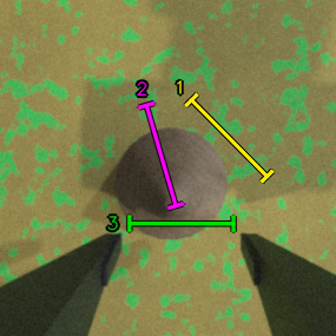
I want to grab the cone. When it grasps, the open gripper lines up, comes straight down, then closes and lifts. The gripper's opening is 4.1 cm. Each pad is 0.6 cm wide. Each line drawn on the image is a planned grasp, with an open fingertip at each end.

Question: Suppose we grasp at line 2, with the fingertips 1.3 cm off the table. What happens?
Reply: A finger hits the cone on the way in.
